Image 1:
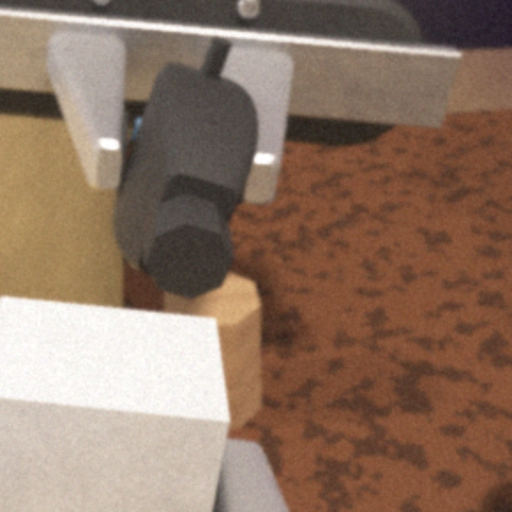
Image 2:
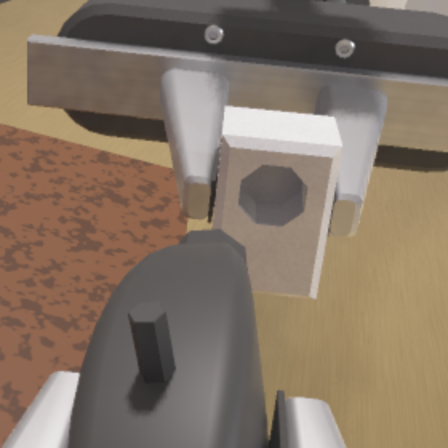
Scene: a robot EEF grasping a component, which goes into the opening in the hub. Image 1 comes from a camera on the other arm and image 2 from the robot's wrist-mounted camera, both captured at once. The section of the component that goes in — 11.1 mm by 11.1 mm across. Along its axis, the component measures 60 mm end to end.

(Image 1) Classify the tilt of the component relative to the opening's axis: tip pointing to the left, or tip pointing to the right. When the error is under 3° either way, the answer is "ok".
ok
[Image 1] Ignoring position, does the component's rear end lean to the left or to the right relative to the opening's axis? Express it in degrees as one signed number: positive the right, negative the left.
1.2
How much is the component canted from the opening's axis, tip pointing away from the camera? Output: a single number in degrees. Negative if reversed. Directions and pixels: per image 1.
-2.0
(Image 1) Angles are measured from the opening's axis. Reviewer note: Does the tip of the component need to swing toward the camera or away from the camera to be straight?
The tip needs to swing 2.0° away from the camera.
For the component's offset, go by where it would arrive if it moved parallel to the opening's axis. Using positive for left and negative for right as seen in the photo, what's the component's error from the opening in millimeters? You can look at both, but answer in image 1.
-10 mm
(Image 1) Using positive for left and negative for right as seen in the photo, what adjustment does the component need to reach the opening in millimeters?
+10 mm
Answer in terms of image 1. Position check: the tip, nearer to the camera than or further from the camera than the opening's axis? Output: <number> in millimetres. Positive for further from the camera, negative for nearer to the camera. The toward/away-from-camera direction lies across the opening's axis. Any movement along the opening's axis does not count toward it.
1
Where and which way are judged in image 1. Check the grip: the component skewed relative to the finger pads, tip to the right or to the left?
Left
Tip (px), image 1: (188, 262)
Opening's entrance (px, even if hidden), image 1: (103, 381)
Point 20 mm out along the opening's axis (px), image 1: (110, 278)
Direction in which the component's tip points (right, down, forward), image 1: [-0.08, 0.38, -0.92]
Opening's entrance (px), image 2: (272, 196)
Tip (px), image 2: (209, 260)
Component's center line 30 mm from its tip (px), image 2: (188, 408)
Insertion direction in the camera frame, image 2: [0.08, -0.39, 0.92]
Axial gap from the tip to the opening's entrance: 25 mm
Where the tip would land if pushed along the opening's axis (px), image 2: (216, 186)
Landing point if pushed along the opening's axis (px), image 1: (201, 386)
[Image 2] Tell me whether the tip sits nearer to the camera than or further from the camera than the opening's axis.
Nearer
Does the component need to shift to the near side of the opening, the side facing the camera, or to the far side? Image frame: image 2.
far
